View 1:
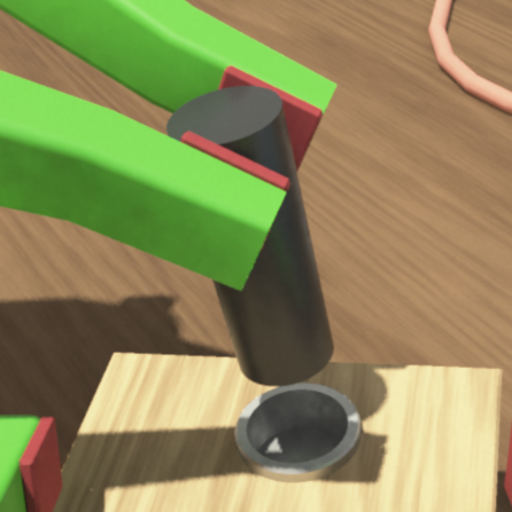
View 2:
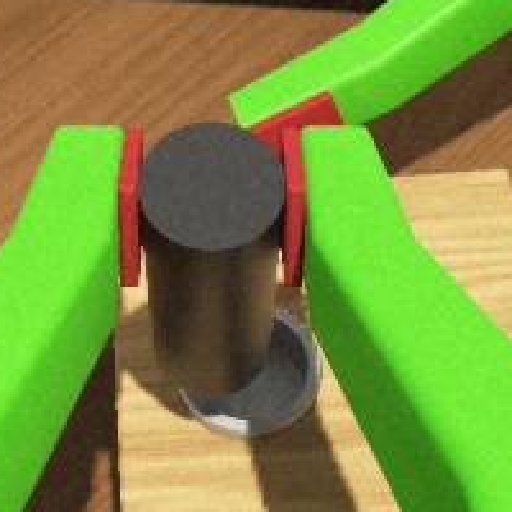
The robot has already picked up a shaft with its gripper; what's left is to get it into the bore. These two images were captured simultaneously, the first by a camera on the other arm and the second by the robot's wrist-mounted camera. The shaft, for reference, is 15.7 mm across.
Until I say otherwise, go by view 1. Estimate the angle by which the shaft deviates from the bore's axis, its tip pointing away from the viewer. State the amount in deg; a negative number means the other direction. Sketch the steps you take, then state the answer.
If it were straight, the shaft would be seen about 49° from end-on
It's seen about 51° from end-on
Its back end leans 51 - 49 = 2° away from the viewer, so its tip points toward the viewer
Final answer: -2

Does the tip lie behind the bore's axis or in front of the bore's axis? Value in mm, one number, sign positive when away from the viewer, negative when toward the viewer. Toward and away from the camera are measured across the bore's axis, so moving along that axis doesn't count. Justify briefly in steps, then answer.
View 1: tip at (285, 353), bore at (297, 425)
View 2: tip at (211, 340), bore at (248, 364)
Let g be the gap along the axis, d the offset away from view 1's camera, and s the offset to the right in view 1
s ≈ -0.1 mm
In view 1 it looks 11.7 mm out along the axis: 0.7 g + 0.71 d = 11.7
In view 2 it looks -5.1 mm across the axis (right is positive): -0.91 d - 0.41 s = -5.1
Solving: g = 11.0 mm, d = 5.6 mm
Final answer: 5.6

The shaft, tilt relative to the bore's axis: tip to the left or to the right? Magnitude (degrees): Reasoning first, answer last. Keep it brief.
Tip at (285, 353)
30 mm back along its center line: (244, 193)
If it were straight, that would be at (262, 193)
The difference has a component of 17.9 px to the left
At about 7.14 px/mm, that's 17.9 / 7.14 = 2.5 mm
Its back end leans asin(2.5 / 30) = 5° that way, so its tip points to the right
Final answer: 5° right
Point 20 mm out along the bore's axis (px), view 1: (283, 333)
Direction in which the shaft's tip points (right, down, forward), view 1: [0.20, 0.70, 0.68]
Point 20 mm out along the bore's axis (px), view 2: (252, 293)
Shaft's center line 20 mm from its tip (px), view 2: (211, 275)
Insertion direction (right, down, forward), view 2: [0.00, 0.60, 0.80]
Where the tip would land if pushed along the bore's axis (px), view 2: (211, 378)
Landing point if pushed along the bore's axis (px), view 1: (293, 401)

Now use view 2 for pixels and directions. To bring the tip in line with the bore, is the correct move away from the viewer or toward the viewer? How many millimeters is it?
2.2 mm away
